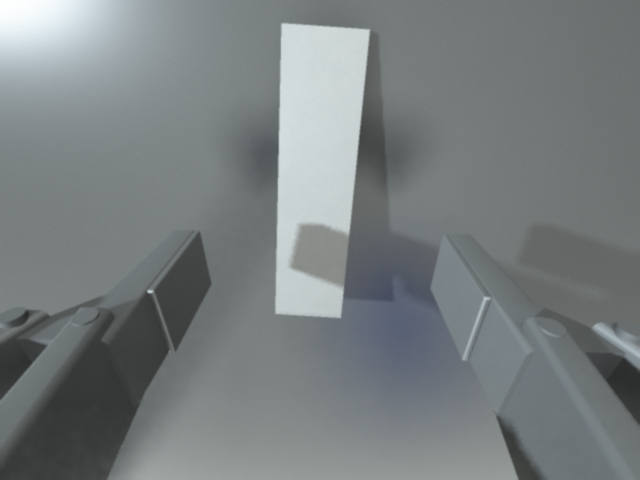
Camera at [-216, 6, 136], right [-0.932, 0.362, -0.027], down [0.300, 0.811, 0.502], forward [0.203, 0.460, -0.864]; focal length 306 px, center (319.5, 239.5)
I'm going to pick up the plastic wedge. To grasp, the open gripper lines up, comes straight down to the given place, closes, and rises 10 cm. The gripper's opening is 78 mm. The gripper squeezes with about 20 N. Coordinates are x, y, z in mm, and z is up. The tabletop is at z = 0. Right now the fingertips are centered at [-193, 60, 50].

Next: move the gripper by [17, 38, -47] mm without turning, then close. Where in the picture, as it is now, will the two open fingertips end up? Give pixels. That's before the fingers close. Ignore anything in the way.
[247, 274] and [391, 277]

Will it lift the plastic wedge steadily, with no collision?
Yes.

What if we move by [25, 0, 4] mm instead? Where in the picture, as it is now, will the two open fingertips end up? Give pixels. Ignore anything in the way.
[139, 286] and [365, 290]

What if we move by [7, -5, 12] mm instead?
[164, 273] and [420, 278]

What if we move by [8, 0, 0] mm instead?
[186, 265] and [411, 269]

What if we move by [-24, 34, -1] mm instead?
[308, 308] and [516, 313]

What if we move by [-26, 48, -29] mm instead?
[328, 287] and [492, 291]

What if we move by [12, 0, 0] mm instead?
[177, 268] and [401, 272]

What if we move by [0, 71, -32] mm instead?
[297, 329] and [443, 332]
